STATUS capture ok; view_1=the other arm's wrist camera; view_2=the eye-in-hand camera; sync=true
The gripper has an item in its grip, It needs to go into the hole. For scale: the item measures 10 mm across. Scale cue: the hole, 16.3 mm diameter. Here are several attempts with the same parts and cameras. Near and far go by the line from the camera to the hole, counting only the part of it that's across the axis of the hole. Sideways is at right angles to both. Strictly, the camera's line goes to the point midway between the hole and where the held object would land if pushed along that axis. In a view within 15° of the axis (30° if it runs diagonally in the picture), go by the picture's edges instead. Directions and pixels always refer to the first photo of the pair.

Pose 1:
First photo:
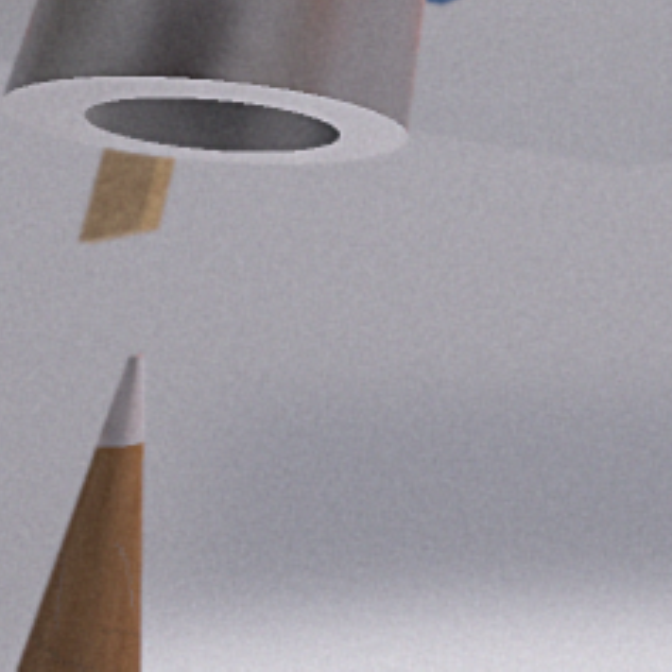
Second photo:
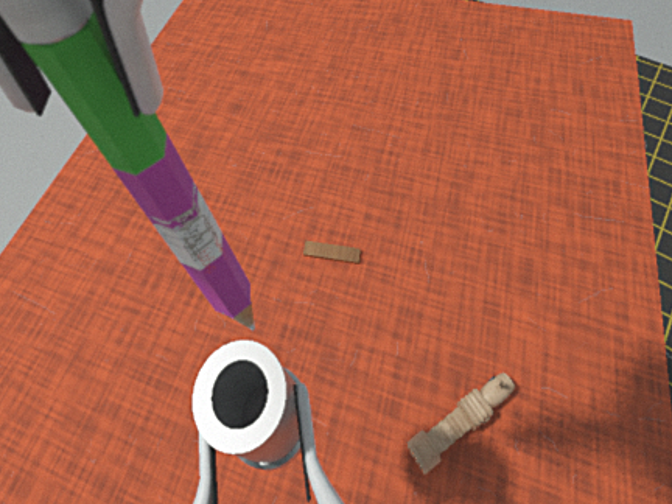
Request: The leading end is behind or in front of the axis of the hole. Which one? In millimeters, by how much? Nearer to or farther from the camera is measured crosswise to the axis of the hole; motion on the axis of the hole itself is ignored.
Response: behind, 13.9 mm
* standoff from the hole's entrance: 13.4 mm

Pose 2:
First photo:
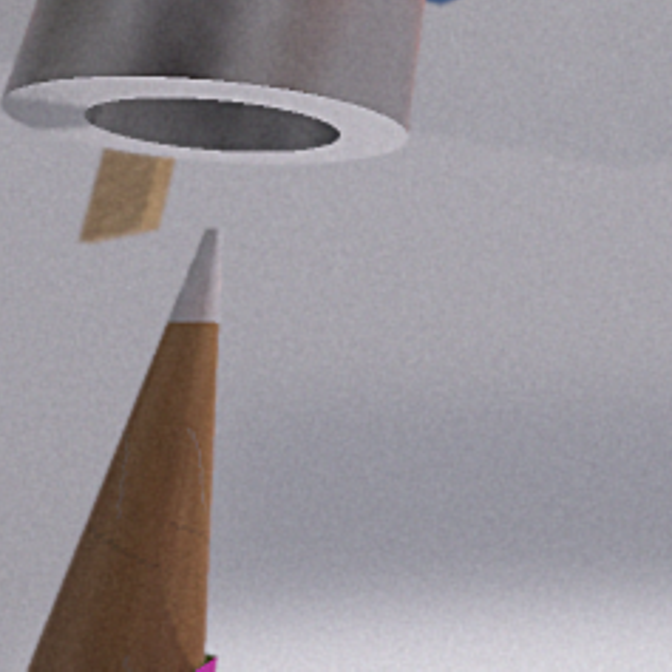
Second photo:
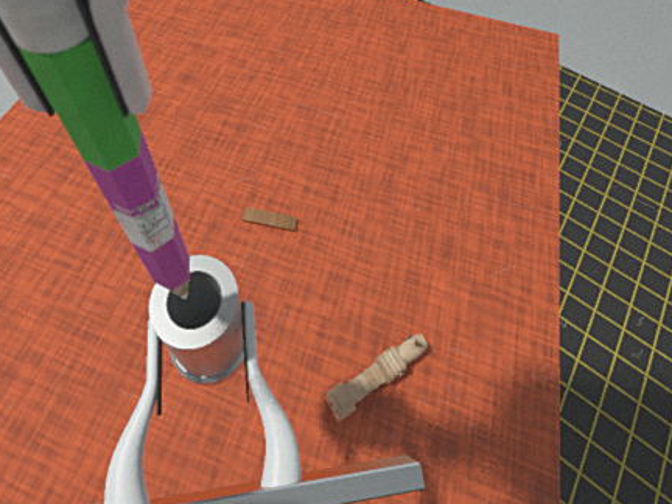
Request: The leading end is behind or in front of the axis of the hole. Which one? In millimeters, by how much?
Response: in front, 1.6 mm
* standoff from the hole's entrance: 6.5 mm

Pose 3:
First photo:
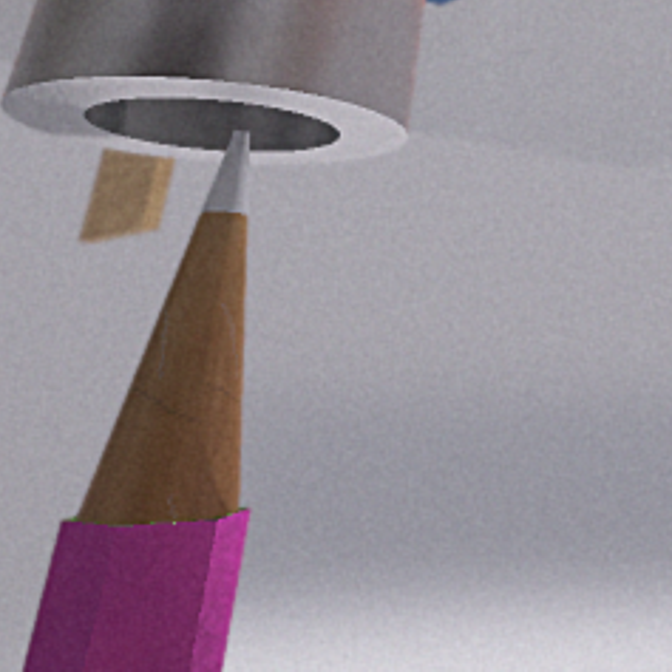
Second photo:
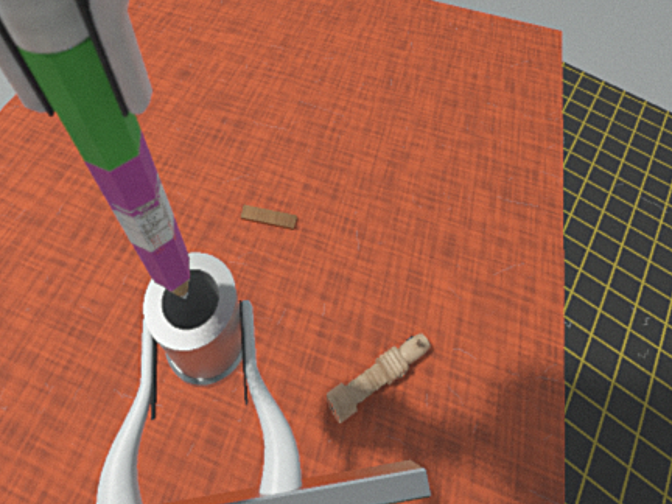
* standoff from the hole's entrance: 0.2 mm

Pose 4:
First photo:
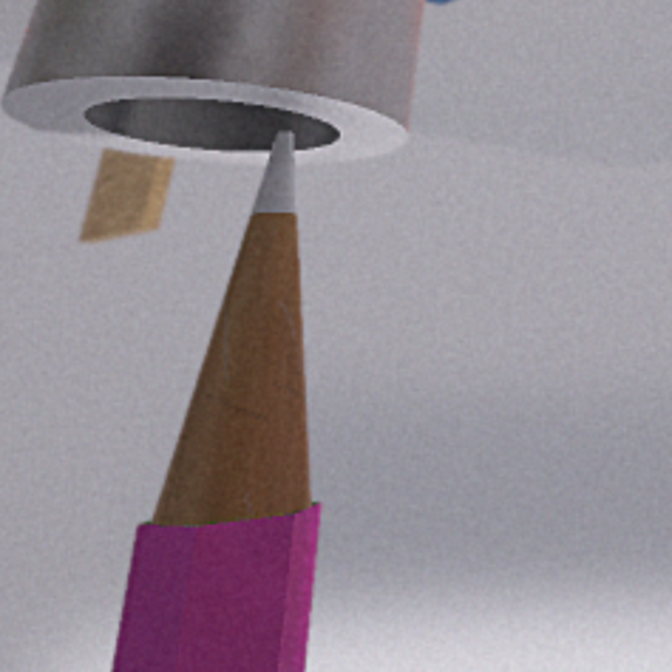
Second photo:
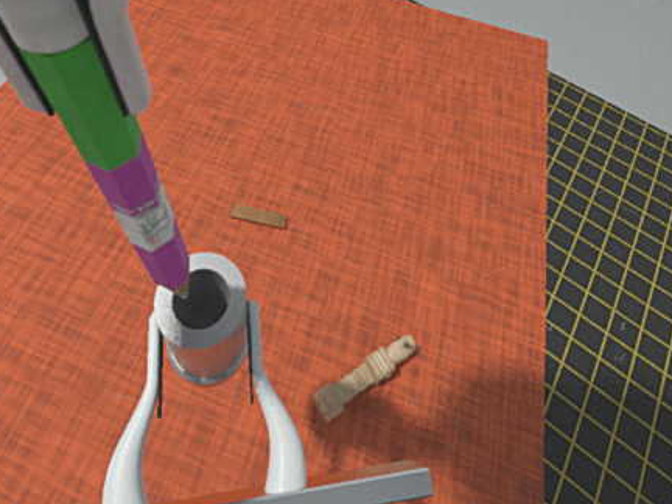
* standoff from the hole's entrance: 0.2 mm
